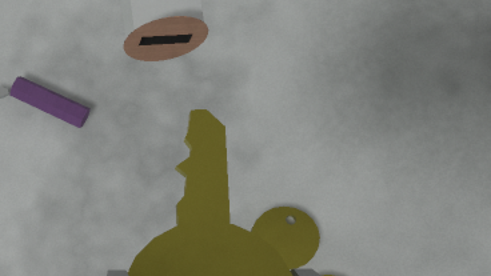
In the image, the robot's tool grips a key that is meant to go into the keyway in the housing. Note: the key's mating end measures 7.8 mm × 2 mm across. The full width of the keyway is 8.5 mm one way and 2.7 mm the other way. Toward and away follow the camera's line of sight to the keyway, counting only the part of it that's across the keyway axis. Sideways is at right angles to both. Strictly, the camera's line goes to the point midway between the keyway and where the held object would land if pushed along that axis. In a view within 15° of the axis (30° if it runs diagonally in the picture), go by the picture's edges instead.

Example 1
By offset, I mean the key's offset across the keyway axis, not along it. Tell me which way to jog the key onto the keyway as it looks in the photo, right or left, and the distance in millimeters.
Left, 3.3 millimeters
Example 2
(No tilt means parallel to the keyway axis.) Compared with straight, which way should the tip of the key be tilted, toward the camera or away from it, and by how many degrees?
Away from the camera, 7°
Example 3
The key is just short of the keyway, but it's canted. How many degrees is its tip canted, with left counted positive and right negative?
-6°
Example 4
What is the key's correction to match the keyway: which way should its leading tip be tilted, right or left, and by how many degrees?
Left, 6 degrees
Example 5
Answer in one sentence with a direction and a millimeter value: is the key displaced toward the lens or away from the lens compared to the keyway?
It is displaced 1.0 mm toward the lens.
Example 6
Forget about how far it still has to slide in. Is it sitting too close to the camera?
Yes
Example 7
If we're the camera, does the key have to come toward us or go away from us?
away from us
